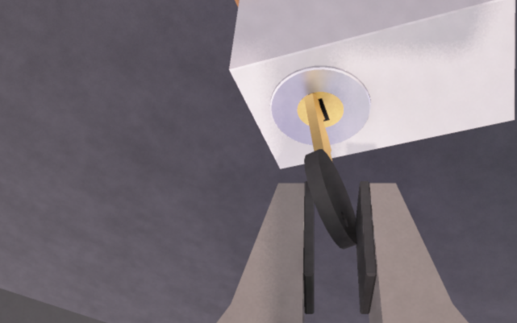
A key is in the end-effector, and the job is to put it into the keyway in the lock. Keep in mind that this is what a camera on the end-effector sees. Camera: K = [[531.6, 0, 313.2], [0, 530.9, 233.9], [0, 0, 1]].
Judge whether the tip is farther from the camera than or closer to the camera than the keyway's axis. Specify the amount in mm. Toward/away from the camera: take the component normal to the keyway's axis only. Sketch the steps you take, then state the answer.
Tip at (312, 99), keyway at (320, 110)
Gap along the axis ≈ 0.3 mm
Pushed straight in, it lands at (312, 98)
Its miss has a component of 12.1 px closer to the camera
Scale that way ≈ 2.58 px/mm
Offset = 12.1 / 2.58 = 4.7 mm
Final answer: closer, 4.7 mm
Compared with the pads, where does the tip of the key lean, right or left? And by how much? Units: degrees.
left, 7°
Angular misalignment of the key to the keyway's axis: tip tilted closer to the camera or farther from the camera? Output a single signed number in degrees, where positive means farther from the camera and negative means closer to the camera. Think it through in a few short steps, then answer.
If it were straight, the key would be seen about 40° from end-on
It's seen about 38° from end-on
Its back end leans 40 - 38 = 2° closer to the camera, so its tip points farther from the camera
Final answer: 2
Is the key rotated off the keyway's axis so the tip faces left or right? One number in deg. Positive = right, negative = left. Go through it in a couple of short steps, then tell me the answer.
Tip at (312, 99)
50 mm back along its center line: (338, 227)
If it were straight, that would be at (312, 234)
The difference has a component of 25.9 px right
At about 4.13 px/mm, that's 25.9 / 4.13 = 6.3 mm
Its back end leans asin(6.3 / 50) = 7° that way, so its tip points left
Final answer: -7
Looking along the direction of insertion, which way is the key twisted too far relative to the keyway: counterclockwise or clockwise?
counterclockwise
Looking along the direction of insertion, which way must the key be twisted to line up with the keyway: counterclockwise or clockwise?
clockwise
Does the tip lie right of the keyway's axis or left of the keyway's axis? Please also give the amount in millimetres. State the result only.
left, 2.4 mm
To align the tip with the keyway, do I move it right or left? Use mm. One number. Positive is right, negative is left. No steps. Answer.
2.4
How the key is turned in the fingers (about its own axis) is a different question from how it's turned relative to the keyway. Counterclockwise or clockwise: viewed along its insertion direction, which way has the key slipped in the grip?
It has slipped counterclockwise in the grip.
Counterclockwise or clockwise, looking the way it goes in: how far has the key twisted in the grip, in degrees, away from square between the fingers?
counterclockwise, 24 degrees
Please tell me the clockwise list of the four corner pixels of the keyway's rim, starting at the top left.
(310, 100), (321, 97), (329, 119), (319, 122)
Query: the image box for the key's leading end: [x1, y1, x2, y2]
[306, 94, 318, 103]
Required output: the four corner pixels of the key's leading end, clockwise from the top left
(306, 98), (315, 94), (318, 100), (310, 103)
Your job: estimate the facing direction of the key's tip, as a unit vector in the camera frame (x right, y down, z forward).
[-0.13, -0.77, 0.62]
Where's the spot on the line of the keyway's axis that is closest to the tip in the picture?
(320, 111)
